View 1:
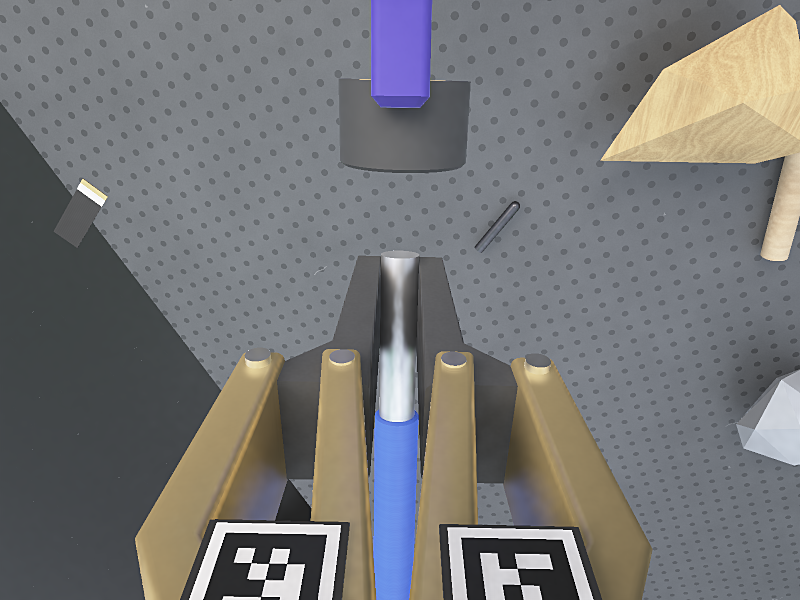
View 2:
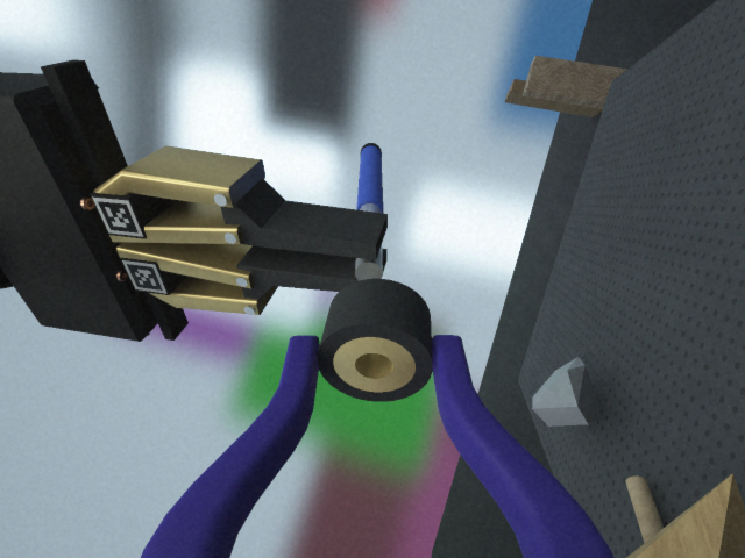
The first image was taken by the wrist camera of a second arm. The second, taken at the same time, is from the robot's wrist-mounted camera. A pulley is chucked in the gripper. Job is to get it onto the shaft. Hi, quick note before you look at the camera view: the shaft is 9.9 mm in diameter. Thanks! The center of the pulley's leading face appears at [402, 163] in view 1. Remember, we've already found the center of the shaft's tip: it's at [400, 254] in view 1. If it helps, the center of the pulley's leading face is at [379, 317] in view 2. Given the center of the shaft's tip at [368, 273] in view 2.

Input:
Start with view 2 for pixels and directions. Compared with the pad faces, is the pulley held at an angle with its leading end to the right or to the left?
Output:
right
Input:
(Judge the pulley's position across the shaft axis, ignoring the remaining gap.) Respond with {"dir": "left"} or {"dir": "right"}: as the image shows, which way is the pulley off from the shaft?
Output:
{"dir": "right"}
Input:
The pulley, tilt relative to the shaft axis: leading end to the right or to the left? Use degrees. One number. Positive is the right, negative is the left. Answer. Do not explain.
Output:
5
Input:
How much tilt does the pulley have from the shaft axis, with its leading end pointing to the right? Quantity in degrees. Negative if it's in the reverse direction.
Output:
5
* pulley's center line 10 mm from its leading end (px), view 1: [403, 122]
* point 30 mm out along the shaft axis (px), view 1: [402, 133]
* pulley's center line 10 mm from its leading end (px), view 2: [377, 340]
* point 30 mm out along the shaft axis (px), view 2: [367, 333]
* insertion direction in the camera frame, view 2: [0.00, -0.61, 0.80]
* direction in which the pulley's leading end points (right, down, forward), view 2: [0.09, -0.60, 0.79]
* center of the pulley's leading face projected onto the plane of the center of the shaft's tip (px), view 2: [378, 274]
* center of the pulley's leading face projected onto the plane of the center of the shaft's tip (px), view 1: [401, 251]
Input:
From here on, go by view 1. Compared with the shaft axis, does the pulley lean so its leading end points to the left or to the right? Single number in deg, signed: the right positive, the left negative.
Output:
0
